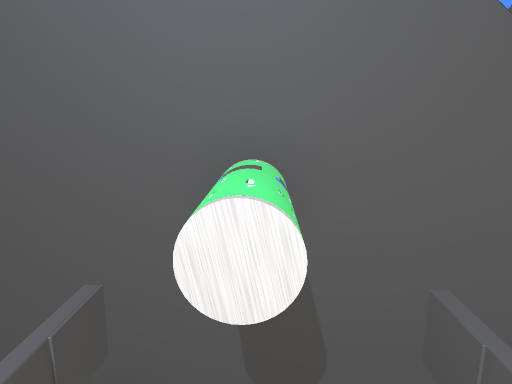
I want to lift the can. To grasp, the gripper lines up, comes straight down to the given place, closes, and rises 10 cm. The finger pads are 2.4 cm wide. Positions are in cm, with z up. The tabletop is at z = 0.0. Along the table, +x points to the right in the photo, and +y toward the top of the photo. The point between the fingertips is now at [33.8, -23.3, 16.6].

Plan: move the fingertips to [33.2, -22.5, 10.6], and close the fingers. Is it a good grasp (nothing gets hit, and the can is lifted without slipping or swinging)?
Yes.

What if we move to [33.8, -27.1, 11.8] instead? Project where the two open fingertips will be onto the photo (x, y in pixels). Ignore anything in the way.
[158, 337] and [371, 341]

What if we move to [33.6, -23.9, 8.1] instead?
[170, 243] and [350, 245]

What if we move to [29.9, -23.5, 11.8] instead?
[67, 261] and [287, 264]

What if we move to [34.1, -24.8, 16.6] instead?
[118, 362] and [431, 368]

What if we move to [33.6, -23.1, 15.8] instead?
[108, 301] and [408, 306]
